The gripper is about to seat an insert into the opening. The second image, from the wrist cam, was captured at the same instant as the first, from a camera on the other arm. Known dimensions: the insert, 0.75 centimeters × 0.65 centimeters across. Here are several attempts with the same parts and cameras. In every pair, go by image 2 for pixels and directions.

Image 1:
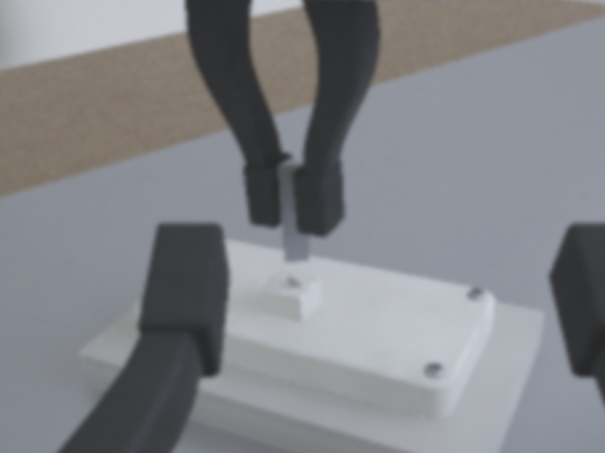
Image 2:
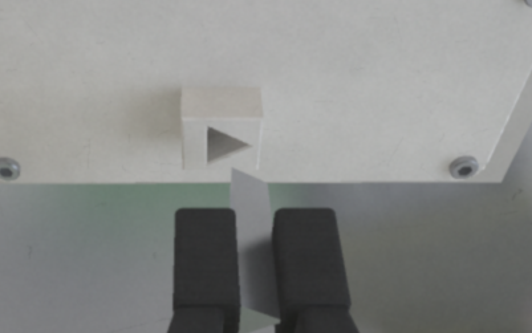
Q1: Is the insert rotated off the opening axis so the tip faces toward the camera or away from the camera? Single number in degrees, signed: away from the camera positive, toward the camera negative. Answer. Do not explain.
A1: +3
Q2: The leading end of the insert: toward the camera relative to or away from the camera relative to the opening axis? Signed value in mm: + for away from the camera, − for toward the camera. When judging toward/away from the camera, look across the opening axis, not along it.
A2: 0
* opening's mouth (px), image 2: (221,146)

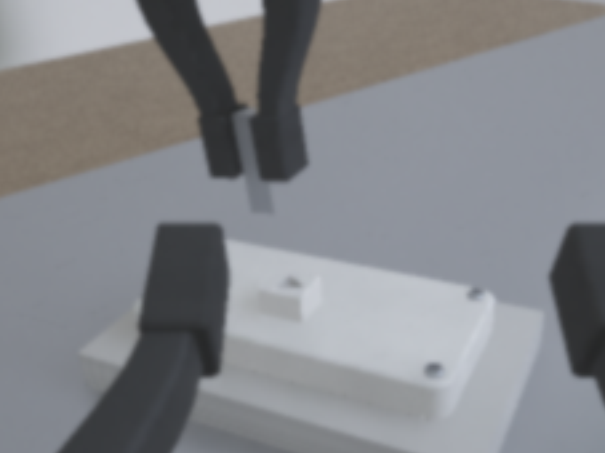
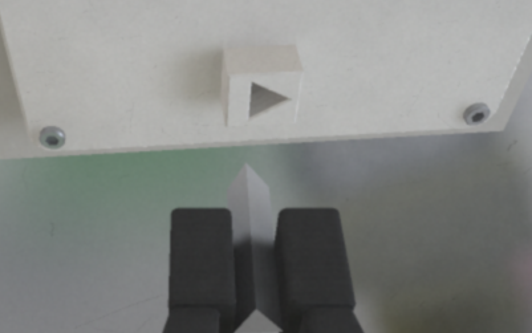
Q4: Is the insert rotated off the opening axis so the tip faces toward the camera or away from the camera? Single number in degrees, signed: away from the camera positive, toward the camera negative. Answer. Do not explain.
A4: +1
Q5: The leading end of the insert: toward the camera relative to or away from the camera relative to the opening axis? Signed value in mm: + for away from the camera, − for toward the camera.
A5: -3
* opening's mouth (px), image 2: (263,101)
